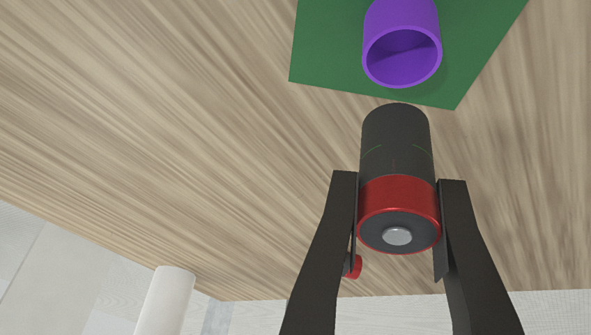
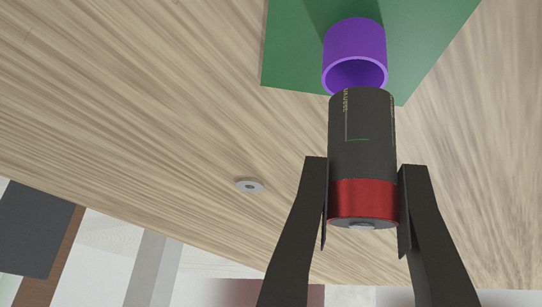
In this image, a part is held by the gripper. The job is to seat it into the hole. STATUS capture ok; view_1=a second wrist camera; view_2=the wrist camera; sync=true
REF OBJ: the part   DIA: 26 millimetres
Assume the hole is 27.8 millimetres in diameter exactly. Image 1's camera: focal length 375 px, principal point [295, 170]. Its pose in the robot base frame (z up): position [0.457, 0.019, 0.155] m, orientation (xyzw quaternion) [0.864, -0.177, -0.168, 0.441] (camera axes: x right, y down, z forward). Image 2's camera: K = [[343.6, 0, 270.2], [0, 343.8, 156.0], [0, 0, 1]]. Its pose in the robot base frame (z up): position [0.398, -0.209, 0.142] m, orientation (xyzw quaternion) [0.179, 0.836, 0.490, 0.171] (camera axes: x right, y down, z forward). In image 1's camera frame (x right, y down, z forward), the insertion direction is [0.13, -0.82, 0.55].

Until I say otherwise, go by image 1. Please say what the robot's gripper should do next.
Swing the part's rear end 7.9° away from the camera, pivoting on its tip. Shift the part 3 mm right and 14 mm towards the camera. Then guide it straight in.
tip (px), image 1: [394, 128]
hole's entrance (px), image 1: [401, 59]
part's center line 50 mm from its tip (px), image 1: [397, 234]
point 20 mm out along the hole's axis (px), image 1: [402, 94]
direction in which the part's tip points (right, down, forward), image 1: [0.16, -0.73, 0.66]
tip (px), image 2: [360, 102]
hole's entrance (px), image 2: [354, 79]
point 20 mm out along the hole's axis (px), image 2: [354, 114]
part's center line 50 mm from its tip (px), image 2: [361, 224]
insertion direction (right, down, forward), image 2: [0.11, -0.88, 0.46]
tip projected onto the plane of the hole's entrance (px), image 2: [359, 58]
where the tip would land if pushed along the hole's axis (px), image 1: [394, 86]

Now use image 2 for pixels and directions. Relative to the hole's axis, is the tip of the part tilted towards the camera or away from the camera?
towards

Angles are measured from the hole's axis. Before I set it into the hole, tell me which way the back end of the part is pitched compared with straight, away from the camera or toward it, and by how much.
Away from the camera by 7.9°

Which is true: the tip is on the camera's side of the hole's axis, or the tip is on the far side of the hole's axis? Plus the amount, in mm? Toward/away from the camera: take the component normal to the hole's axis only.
camera's side, 14 mm
